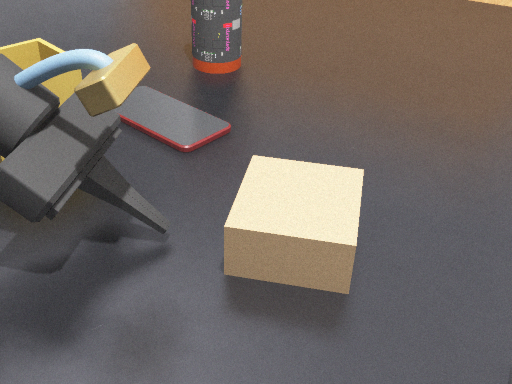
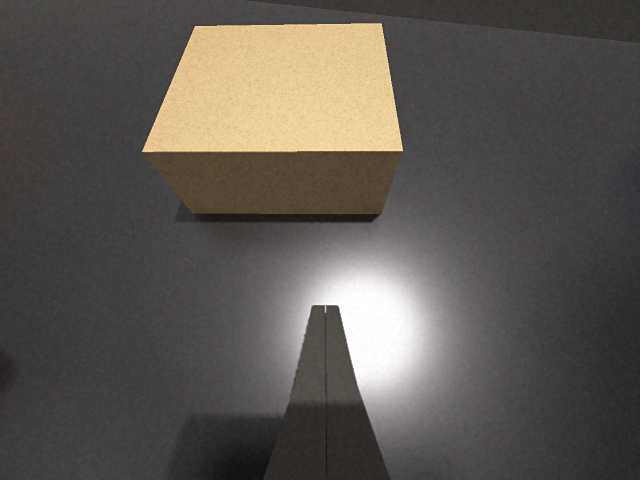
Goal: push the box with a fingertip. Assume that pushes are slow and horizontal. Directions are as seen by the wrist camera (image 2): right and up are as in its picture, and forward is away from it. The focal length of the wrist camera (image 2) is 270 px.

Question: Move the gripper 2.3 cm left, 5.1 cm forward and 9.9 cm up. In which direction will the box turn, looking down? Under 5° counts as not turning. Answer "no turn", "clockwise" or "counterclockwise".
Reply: no turn

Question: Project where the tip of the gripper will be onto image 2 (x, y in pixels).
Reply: (287, 128)

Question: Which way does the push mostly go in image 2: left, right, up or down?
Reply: up

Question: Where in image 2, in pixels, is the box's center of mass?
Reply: (286, 118)

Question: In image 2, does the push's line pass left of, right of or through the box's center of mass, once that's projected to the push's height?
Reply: Through it
